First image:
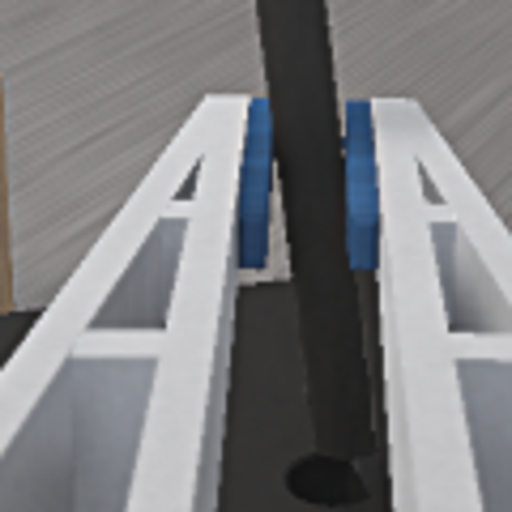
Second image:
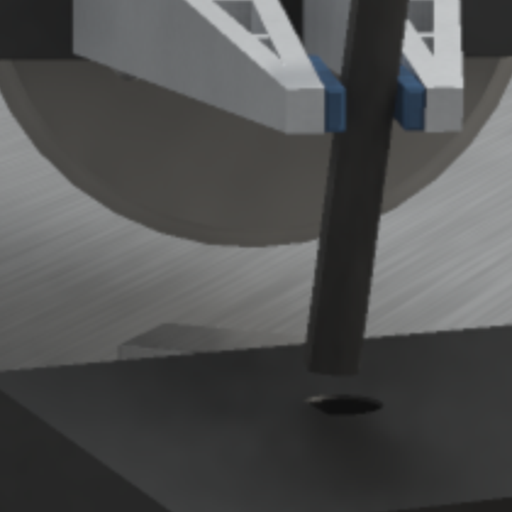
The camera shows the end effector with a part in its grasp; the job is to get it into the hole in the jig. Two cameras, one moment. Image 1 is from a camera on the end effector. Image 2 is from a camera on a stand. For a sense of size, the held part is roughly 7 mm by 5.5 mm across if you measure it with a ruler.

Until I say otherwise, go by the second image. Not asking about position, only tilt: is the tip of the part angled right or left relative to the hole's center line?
Left

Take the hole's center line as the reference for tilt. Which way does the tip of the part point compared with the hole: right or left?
Left

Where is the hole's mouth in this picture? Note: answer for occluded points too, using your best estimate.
(341, 404)

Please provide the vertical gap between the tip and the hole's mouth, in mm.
3.9 mm

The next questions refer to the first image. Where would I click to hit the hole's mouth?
(332, 477)

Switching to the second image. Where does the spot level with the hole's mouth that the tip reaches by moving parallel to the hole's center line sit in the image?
(324, 406)

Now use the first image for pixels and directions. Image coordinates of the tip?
(352, 436)

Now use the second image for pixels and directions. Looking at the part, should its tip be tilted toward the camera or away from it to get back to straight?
away

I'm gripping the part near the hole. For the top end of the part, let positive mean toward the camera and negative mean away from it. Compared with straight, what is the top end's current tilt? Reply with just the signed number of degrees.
-3

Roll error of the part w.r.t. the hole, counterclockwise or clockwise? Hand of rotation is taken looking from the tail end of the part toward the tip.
Clockwise

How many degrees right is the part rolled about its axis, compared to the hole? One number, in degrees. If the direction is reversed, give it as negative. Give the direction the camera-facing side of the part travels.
-16

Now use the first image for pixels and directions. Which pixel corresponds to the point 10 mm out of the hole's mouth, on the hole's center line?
(334, 376)

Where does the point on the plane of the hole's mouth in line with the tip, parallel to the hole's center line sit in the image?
(352, 475)

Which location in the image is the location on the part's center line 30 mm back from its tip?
(314, 121)

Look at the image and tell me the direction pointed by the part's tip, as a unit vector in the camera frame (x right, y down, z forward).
[0.11, 0.93, 0.35]

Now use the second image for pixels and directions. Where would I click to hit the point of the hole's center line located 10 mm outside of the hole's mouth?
(342, 308)

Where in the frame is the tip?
(325, 368)
